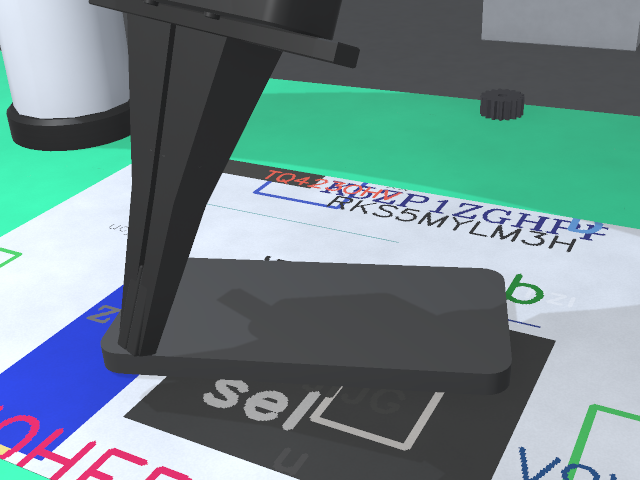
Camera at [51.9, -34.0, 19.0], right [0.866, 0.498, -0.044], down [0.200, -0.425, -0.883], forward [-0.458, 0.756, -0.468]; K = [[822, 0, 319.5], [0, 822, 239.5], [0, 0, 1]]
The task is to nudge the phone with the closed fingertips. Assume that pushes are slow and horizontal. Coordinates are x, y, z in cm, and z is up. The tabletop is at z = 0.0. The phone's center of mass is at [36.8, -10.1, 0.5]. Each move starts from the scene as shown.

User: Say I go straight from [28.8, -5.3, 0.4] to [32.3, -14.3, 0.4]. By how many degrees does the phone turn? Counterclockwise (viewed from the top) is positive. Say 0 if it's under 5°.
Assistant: 35

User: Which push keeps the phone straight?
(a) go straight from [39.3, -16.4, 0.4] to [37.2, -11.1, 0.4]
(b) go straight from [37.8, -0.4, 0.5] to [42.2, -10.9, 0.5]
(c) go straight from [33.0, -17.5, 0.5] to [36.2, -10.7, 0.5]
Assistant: (a)

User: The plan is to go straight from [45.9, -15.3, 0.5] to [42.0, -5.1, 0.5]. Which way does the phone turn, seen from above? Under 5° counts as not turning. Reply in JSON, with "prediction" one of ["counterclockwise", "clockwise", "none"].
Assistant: {"prediction": "counterclockwise"}

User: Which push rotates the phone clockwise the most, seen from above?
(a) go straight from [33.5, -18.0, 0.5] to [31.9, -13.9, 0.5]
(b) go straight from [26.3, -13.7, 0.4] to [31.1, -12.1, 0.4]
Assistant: (a)

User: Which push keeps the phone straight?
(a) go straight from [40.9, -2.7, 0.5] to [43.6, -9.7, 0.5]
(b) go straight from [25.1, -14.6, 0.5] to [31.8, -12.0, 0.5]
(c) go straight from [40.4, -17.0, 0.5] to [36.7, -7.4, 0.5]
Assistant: (b)

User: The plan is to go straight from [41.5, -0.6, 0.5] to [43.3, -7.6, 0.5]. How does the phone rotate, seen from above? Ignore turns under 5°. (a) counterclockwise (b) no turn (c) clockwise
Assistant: c

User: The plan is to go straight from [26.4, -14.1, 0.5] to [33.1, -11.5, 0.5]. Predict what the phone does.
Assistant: It slides along with almost no turn.

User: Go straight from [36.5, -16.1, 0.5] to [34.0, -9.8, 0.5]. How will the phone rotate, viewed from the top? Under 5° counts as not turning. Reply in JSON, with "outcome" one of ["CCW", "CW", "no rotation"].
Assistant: {"outcome": "CW"}

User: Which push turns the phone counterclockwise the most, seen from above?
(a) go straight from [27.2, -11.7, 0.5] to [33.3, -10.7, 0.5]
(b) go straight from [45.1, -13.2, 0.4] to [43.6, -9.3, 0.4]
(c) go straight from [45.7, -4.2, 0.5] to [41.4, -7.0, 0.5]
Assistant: (b)
